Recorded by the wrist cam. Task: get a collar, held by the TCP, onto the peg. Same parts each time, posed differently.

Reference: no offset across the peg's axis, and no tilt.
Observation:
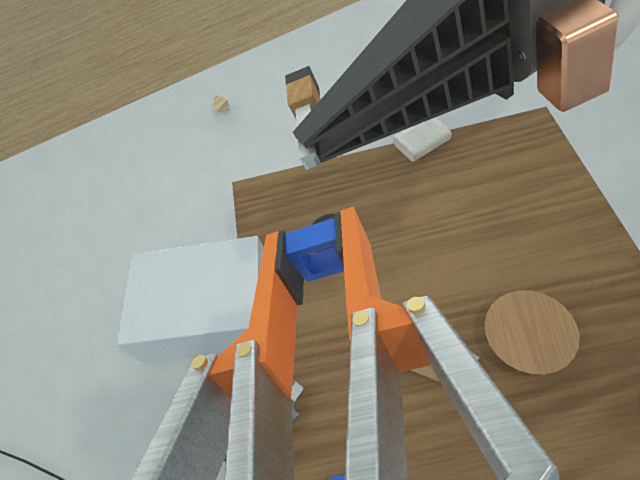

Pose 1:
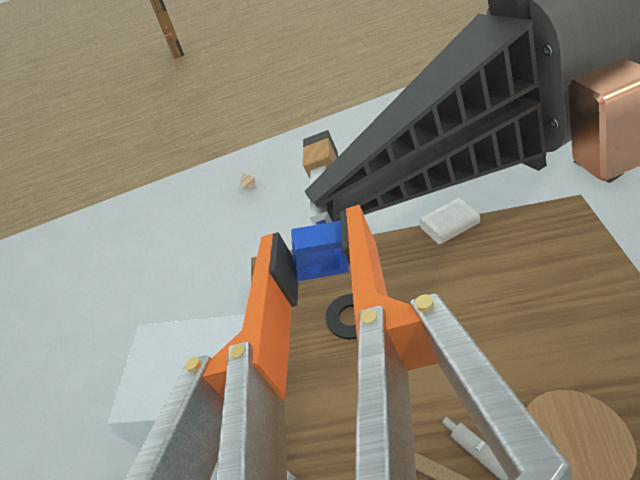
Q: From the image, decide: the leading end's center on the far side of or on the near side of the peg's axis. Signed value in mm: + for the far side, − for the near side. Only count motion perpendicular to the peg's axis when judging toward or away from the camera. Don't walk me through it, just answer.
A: -0.9

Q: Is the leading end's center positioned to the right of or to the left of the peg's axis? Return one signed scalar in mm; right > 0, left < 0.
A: -1.7

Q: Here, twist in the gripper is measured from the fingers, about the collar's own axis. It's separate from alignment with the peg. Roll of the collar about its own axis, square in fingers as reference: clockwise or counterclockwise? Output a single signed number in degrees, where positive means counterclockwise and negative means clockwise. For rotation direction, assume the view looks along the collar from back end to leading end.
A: -22

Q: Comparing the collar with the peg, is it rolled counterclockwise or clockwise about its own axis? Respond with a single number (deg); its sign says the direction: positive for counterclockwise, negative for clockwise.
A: -21

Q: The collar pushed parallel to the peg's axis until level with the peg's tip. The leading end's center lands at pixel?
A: (317, 222)

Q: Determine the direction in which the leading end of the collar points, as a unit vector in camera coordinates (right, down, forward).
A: [-0.21, -0.76, 0.62]

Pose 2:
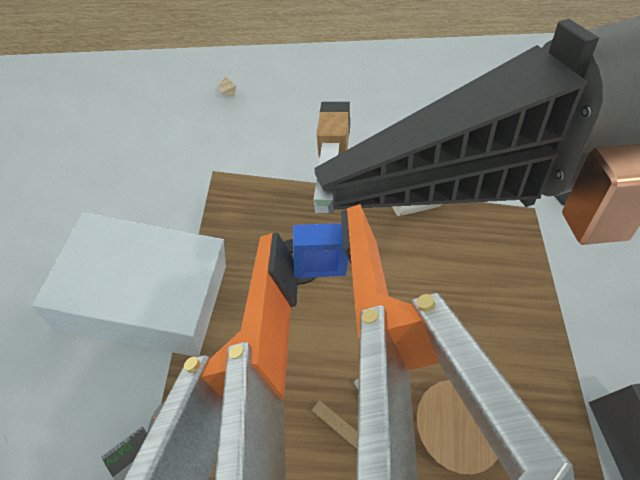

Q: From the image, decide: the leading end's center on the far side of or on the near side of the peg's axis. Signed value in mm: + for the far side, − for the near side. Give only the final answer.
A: 1.5

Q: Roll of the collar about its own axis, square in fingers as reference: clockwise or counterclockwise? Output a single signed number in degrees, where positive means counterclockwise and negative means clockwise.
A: -24

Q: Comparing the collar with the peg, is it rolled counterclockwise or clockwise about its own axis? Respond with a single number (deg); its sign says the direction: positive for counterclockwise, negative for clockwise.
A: -7

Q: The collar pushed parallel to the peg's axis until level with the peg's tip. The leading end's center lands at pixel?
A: (323, 212)

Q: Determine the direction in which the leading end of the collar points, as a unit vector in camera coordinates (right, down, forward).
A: [-0.08, -0.78, 0.63]

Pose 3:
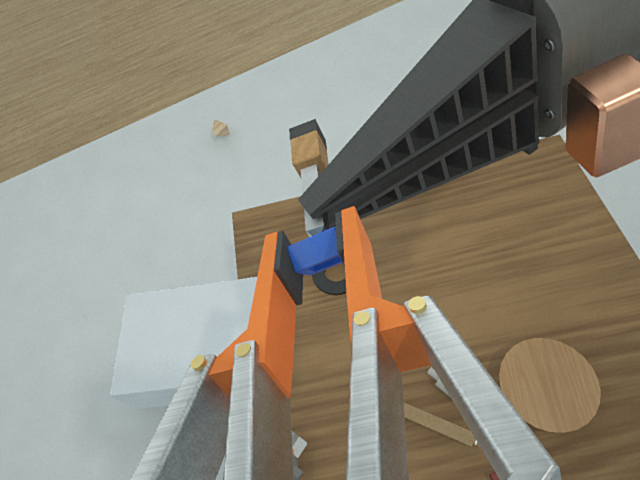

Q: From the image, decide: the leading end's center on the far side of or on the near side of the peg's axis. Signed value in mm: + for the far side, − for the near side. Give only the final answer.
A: -5.2

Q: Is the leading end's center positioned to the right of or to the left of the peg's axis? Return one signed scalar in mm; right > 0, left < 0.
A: -0.5

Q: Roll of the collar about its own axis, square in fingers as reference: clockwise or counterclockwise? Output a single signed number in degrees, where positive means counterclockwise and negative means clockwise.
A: -1

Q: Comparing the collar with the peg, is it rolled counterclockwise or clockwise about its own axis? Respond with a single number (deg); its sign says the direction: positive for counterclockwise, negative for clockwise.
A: 0

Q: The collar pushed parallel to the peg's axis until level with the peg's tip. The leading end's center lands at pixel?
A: (316, 229)

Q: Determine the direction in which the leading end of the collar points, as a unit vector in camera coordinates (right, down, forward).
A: [-0.33, -0.92, 0.22]
